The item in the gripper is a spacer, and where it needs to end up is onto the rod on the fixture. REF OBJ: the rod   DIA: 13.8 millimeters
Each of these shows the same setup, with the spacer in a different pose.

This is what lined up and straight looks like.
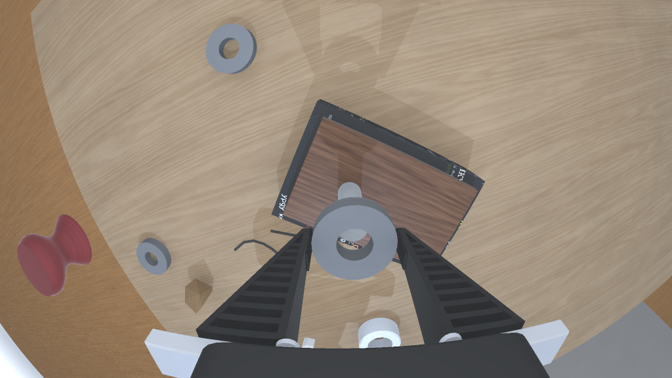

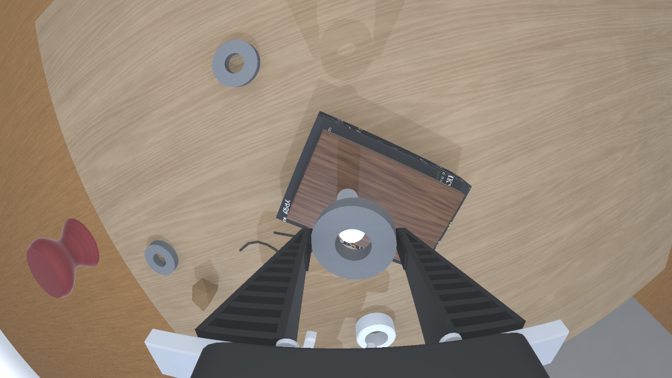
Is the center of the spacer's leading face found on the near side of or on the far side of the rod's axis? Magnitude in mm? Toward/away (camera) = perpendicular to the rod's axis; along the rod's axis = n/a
near side, 9.8 mm

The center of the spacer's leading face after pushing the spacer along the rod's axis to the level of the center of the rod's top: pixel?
(352,213)

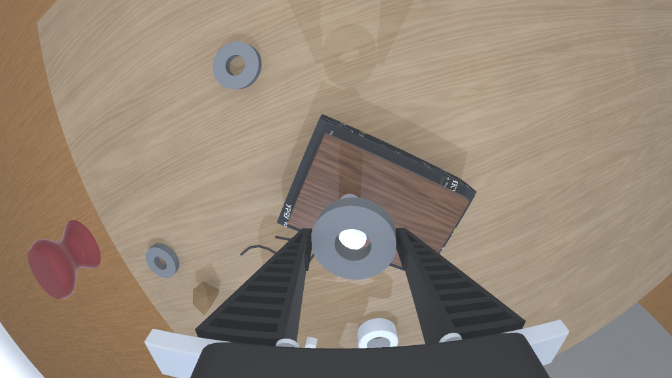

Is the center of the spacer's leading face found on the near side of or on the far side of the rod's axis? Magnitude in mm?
near side, 11.2 mm

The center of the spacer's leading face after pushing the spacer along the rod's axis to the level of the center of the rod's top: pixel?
(353,218)

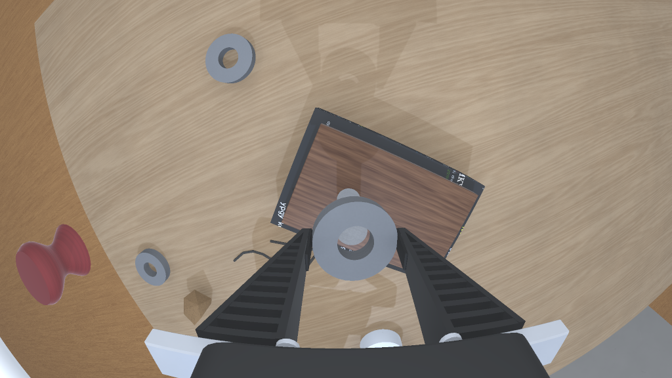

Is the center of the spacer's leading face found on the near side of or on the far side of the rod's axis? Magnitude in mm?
0.0 mm

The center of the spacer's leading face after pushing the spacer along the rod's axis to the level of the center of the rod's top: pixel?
(352,231)

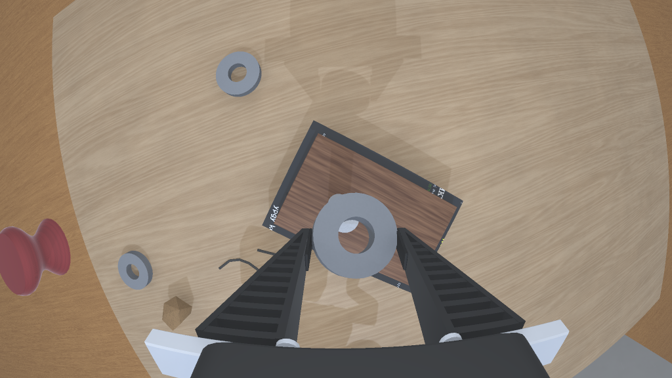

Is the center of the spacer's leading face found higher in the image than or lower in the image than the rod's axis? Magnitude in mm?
lower, 4.5 mm

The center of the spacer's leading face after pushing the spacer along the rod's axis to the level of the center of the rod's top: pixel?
(348,227)

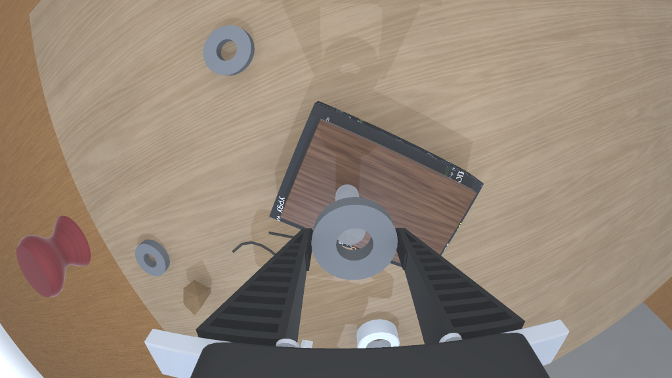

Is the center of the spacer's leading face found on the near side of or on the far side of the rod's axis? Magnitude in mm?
near side, 0.9 mm

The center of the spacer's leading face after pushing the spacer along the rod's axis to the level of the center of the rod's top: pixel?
(353,229)

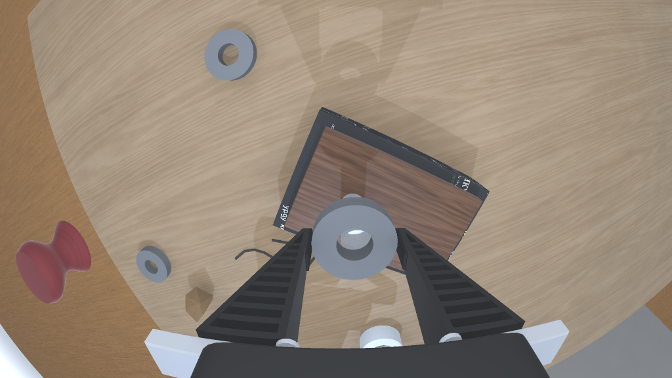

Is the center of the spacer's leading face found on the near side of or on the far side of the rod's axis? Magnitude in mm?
near side, 5.2 mm

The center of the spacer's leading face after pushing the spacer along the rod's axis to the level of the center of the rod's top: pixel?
(353,234)

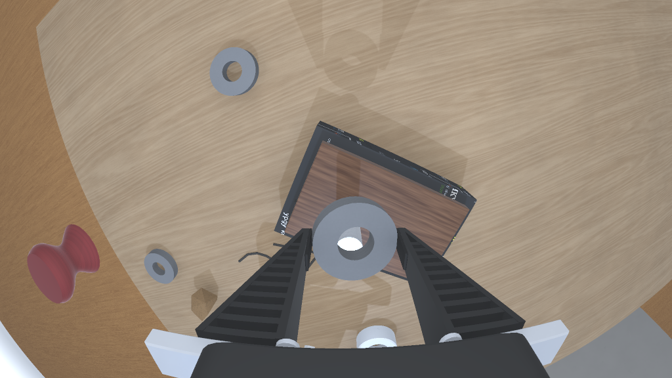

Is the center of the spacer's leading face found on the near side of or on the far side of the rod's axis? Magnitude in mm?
near side, 14.8 mm

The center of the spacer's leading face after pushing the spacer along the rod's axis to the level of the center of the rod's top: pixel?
(351,222)
